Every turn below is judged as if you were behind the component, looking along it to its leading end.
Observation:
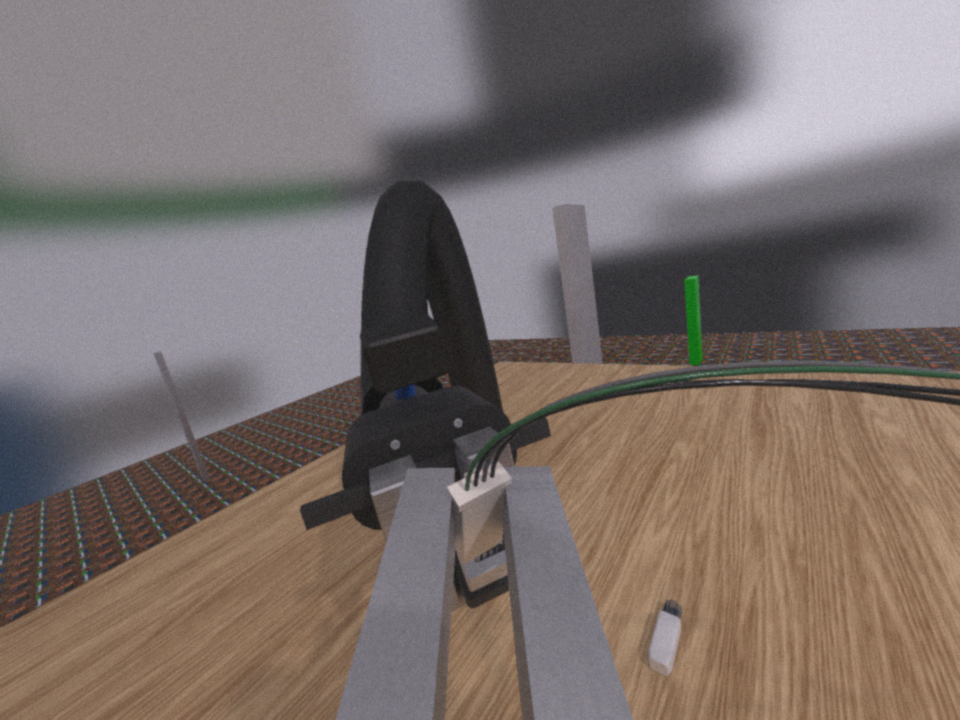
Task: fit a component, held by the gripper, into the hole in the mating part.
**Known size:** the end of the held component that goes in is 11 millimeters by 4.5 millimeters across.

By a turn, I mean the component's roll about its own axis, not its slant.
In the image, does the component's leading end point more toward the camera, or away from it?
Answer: away
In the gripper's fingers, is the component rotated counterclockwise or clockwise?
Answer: counterclockwise
